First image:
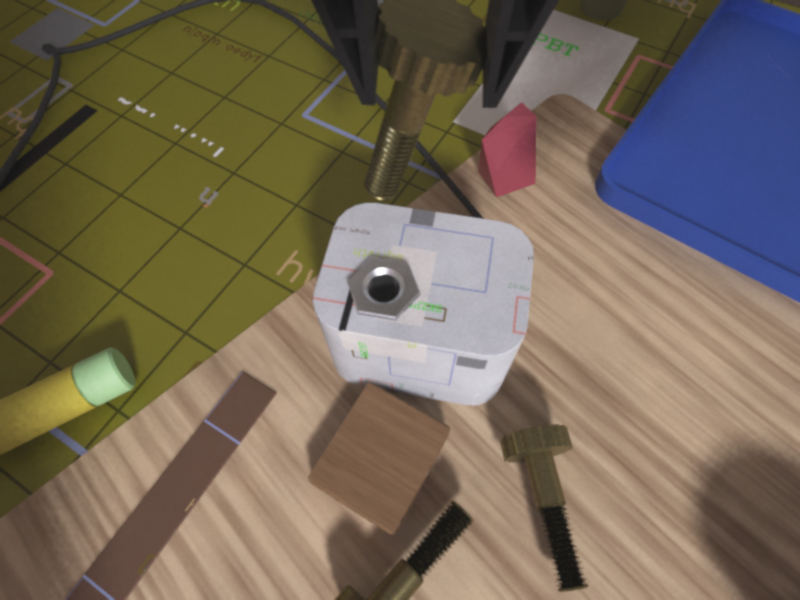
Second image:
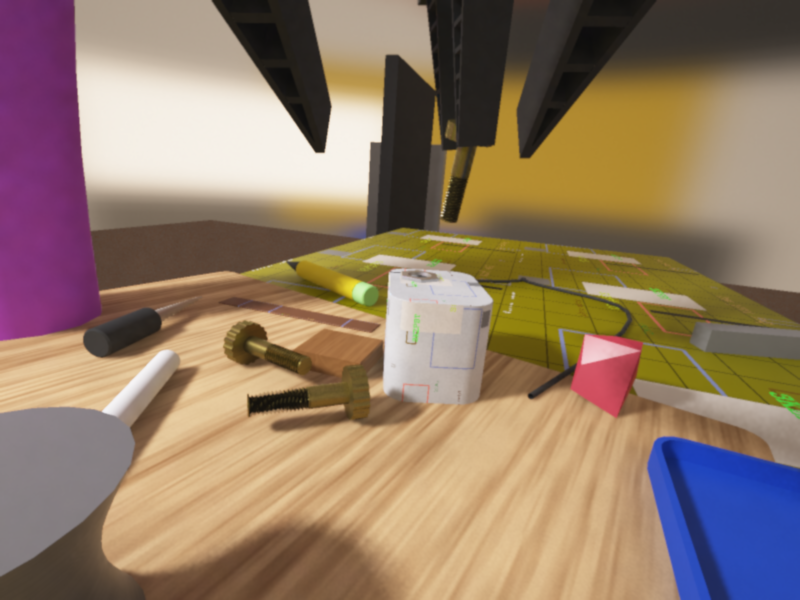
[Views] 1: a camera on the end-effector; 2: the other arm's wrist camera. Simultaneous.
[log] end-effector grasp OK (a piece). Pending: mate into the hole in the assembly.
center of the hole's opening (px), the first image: x=383, y=285
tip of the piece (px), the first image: x=380, y=187
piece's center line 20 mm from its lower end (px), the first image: x=399, y=133
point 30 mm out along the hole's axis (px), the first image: x=378, y=231
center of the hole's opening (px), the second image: x=419, y=274
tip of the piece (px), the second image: x=448, y=219
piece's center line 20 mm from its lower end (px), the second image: x=457, y=184
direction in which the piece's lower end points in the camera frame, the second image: [-0.17, 0.83, 0.53]
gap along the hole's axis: 3.14 cm
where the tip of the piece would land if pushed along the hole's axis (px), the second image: x=442, y=275
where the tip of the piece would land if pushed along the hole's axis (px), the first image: x=385, y=249
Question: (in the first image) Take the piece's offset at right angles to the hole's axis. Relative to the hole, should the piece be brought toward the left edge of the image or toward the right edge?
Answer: It should be brought toward the left edge.
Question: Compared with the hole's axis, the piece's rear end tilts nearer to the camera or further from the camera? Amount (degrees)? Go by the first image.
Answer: 1.1° further
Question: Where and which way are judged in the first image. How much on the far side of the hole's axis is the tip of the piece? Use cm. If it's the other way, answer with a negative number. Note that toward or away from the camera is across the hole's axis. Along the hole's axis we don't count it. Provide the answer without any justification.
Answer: 1.38
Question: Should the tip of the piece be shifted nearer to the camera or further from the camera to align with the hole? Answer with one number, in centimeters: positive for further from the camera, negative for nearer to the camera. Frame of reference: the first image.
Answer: -1.38
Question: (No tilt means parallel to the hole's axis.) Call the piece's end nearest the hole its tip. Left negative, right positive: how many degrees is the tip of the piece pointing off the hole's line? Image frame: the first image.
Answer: -16.2°
